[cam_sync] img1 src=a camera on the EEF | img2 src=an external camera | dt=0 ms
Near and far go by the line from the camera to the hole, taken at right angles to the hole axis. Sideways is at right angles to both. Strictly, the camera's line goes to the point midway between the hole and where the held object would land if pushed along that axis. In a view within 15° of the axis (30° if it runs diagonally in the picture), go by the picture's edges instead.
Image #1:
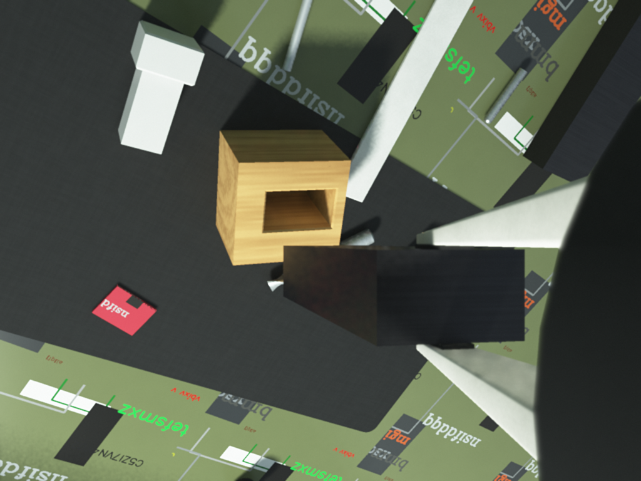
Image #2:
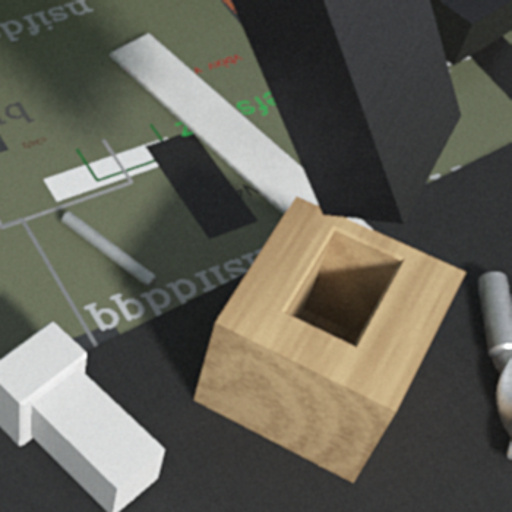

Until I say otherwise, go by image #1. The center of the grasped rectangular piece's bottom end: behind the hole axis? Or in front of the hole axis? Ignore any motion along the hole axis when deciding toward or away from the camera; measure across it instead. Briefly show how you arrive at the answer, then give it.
Image #1: leading end at (325, 270), hole at (300, 210)
Image #2: leading end at (391, 165), hole at (344, 284)
Let g be the gap along the axis, d the offset away from image #1's camera, and s the offset to the right in image #1
s ≈ -6.3 mm
In image #1 it looks 30.3 mm out along the axis: 0.53 g + 0.85 d + 0.01 s = 30.3
In image #2 it looks -1.1 mm across the axis (right is positive): 0.87 d - 0.5 s = -1.1
Solving: g = 65.1 mm, d = -4.9 mm
So: In front

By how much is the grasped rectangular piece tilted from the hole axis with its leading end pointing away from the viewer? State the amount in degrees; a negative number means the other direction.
28
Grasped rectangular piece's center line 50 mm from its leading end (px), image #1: (352, 276)
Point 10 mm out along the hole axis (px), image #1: (305, 218)
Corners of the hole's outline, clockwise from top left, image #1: (266, 192), (336, 189), (331, 227), (263, 231)
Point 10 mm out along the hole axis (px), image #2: (352, 266)
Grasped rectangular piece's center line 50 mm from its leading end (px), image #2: (342, 24)
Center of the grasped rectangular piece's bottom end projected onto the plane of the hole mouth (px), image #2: (334, 300)
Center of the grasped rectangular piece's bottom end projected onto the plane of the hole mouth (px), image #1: (286, 210)

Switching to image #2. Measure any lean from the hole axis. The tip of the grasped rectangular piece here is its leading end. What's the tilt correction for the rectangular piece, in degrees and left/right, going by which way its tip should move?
29° left
